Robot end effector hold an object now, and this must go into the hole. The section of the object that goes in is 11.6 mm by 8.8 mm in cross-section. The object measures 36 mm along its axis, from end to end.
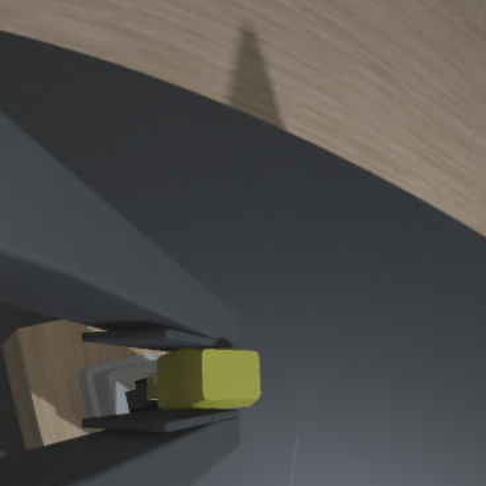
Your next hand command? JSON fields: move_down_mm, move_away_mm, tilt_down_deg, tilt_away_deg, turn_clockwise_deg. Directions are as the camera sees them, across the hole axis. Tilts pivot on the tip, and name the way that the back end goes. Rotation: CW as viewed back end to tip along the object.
{"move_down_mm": 3.5, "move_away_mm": -4.4, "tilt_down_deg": 5, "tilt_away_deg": 1, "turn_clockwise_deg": -13}
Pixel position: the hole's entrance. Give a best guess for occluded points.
(147, 399)
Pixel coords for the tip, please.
(166, 387)
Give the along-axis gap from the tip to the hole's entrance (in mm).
2 mm
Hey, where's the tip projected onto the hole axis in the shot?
(151, 399)
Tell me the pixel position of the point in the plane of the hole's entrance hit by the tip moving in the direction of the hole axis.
(163, 387)
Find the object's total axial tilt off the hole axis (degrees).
5.0°
